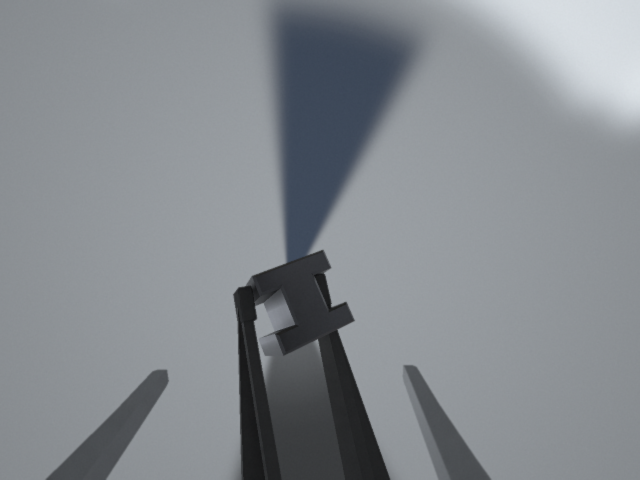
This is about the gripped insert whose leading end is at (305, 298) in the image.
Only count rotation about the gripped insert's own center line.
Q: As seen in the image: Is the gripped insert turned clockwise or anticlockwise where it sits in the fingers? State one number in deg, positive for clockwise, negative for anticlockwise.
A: -12

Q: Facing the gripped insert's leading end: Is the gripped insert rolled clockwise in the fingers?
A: No

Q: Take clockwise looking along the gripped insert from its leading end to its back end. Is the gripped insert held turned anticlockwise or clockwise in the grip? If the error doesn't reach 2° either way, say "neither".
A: Anticlockwise

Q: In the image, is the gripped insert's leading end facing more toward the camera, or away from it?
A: Toward
